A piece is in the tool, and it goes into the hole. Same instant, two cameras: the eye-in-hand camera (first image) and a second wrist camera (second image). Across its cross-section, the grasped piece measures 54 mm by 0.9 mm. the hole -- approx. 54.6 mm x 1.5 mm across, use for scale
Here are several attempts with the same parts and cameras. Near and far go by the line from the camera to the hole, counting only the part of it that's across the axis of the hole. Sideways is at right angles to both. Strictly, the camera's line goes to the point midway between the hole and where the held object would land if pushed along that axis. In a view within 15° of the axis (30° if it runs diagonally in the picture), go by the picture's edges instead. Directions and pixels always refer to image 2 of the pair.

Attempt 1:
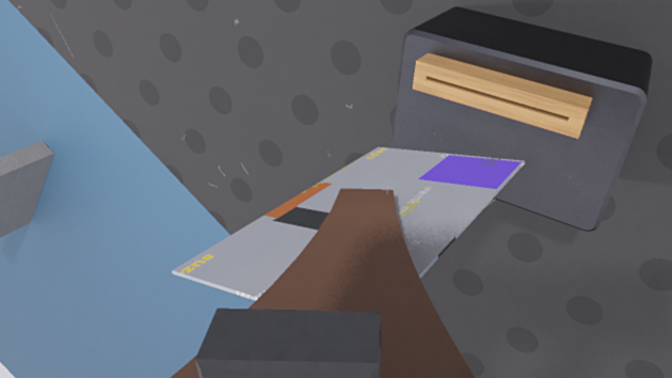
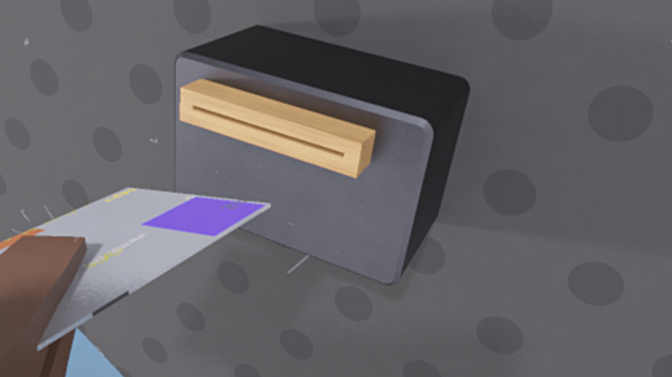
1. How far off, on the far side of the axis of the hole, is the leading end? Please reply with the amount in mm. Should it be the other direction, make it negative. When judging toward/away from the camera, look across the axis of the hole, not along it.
12.2

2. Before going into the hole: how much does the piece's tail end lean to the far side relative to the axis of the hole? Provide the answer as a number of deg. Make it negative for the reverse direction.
2

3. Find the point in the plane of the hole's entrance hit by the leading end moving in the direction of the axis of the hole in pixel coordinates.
(247, 158)

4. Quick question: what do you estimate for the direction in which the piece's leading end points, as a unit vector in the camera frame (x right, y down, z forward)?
[0.50, -0.33, 0.80]

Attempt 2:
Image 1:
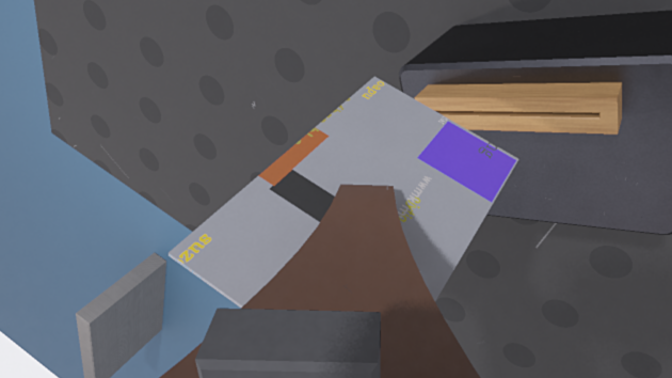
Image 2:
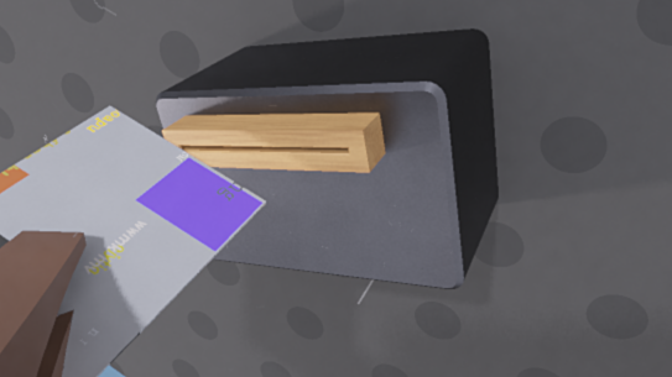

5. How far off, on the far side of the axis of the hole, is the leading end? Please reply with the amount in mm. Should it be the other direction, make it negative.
15.3

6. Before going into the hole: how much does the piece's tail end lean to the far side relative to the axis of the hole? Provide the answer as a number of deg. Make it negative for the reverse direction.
6

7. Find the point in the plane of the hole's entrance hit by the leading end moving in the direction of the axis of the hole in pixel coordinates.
(201, 142)

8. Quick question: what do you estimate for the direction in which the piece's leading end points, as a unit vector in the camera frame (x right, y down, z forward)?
[0.48, -0.54, 0.69]

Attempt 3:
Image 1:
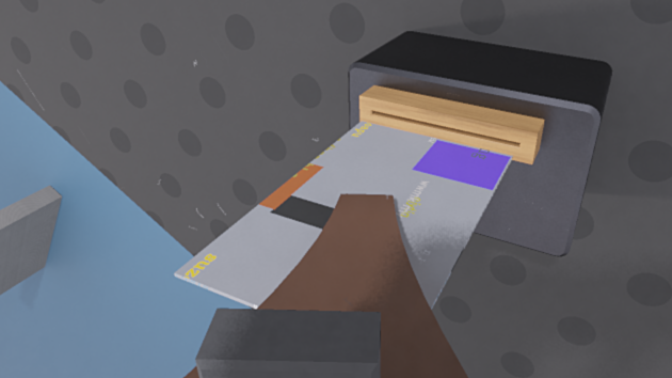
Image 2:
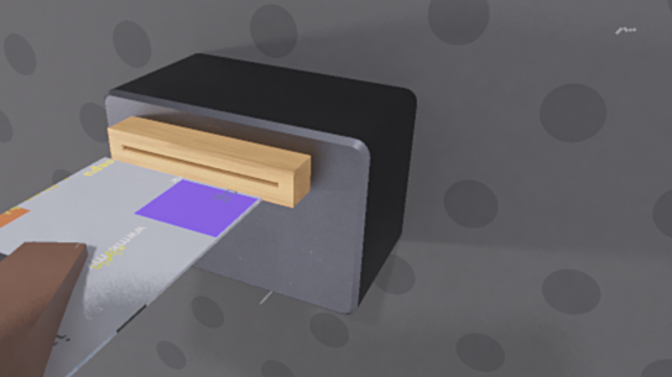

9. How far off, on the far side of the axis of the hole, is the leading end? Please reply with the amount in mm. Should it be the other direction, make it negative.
0.0

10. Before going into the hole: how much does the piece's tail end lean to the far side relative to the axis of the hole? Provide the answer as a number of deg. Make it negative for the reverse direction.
0

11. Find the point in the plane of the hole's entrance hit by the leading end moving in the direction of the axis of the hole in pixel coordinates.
(196, 166)

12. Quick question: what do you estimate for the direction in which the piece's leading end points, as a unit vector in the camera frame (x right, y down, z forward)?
[0.40, -0.42, 0.81]

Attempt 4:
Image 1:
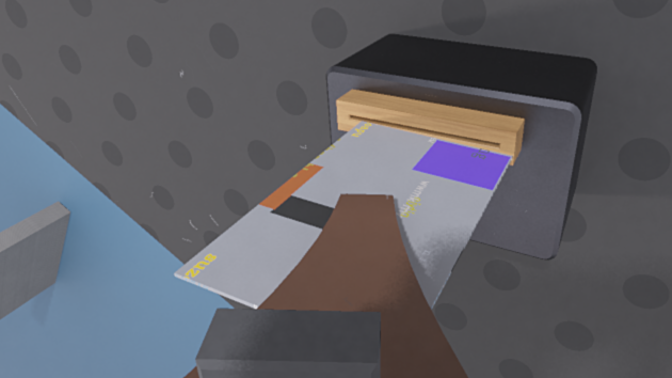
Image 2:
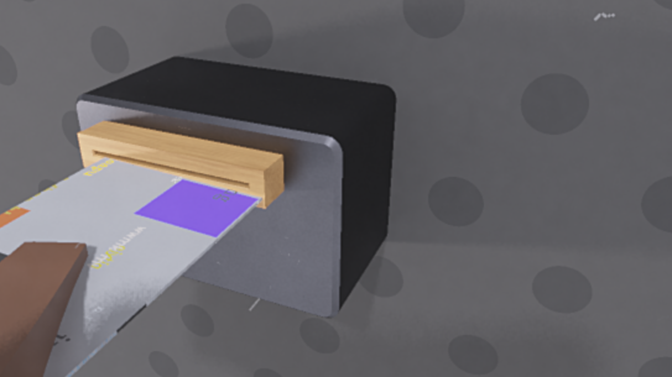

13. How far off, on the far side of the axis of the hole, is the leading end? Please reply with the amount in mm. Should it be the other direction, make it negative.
-3.5

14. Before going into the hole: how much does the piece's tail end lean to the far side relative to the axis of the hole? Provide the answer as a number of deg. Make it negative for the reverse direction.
0

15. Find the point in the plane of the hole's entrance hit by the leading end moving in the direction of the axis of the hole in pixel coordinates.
(182, 175)

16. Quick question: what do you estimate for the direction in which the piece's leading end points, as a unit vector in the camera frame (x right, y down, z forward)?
[0.40, -0.42, 0.81]

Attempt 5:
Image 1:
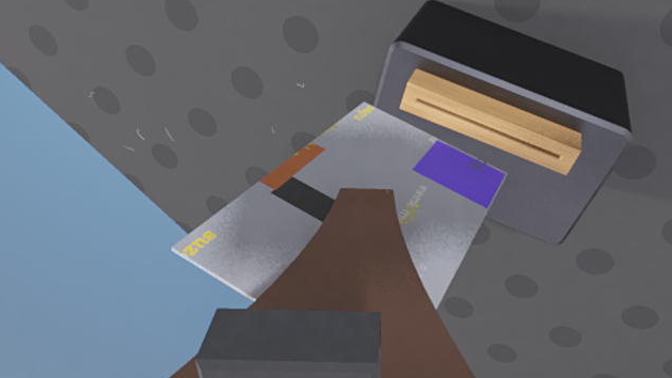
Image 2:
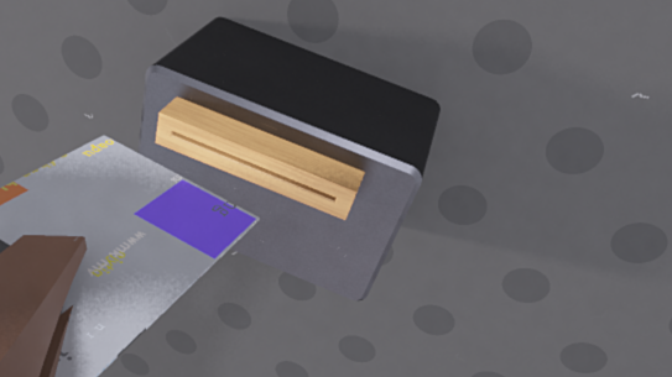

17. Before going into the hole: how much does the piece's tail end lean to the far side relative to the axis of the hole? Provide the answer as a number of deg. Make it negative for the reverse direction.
0

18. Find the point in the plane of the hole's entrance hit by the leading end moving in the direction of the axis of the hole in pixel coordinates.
(203, 148)

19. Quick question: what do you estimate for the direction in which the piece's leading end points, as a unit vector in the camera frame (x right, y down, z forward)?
[0.40, -0.42, 0.81]
